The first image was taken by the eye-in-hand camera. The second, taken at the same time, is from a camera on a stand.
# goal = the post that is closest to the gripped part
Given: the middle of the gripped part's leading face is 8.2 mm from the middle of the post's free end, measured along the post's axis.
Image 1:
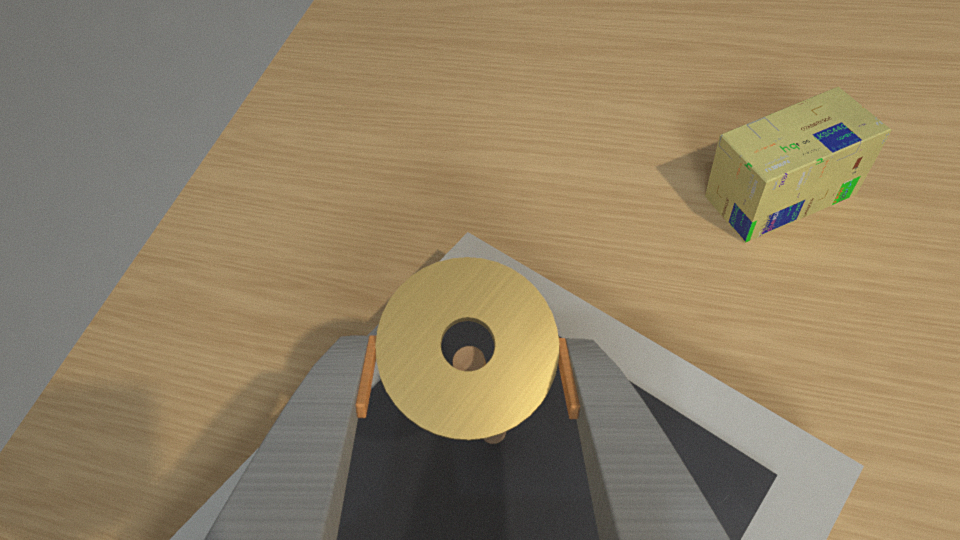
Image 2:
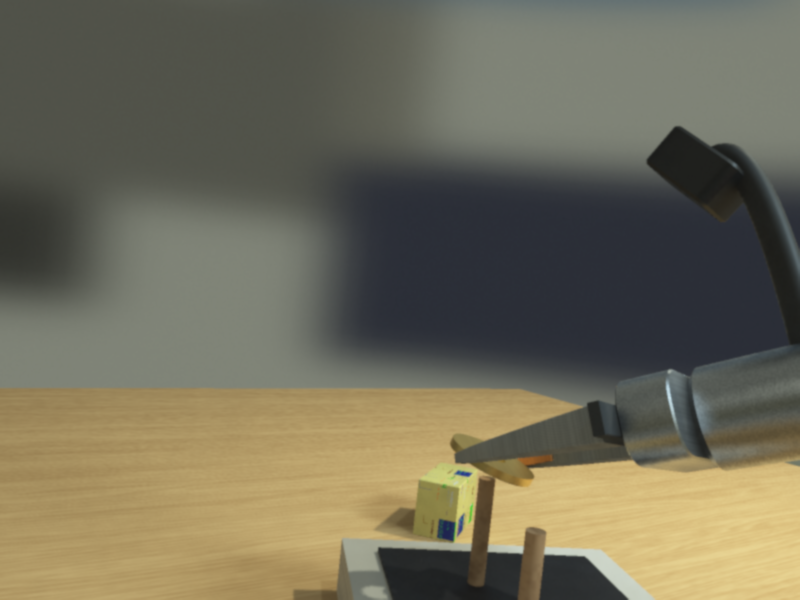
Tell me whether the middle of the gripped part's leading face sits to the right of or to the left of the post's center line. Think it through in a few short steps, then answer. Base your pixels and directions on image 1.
Lower end at (467, 347), post at (468, 360)
Gap along the axis ≈ 8.2 mm
Pushed straight on, it lands at (472, 360)
Its miss has a component of 3.4 px to the right
Scale that way ≈ 3.5 px/mm
Offset = 3.4 / 3.5 = 1.0 mm
=> right
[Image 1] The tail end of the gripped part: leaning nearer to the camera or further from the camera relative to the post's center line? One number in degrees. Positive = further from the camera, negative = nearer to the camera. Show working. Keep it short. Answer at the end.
Lower end at (467, 347)
10 mm back along its center line: (468, 340)
If it were straight, that would be at (461, 329)
The difference has a component of 10.8 px nearer to the camera
At about 3.35 px/mm, that's 10.8 / 3.35 = 3.2 mm
Its tail end leans asin(3.2 / 10) = 19° that way, so its lower end points further from the camera
=> -19
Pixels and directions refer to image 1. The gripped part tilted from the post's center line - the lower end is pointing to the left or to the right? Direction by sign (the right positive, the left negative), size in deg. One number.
-5
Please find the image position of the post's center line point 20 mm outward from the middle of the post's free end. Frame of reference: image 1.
(456, 327)
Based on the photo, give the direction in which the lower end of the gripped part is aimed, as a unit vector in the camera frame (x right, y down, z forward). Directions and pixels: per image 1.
[-0.04, 0.31, 0.95]
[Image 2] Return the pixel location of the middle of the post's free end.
(487, 478)
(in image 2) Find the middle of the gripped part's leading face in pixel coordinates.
(489, 463)
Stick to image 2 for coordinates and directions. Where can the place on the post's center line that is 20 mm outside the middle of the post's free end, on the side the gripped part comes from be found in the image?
(491, 442)
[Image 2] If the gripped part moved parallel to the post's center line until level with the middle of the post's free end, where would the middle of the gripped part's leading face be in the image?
(488, 477)
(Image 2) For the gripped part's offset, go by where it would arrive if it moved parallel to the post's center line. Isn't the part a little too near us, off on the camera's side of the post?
No
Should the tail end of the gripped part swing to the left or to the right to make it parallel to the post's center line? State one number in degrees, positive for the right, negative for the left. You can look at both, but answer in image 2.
-19
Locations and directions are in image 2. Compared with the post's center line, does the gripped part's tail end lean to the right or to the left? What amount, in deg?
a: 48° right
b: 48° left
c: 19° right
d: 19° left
c
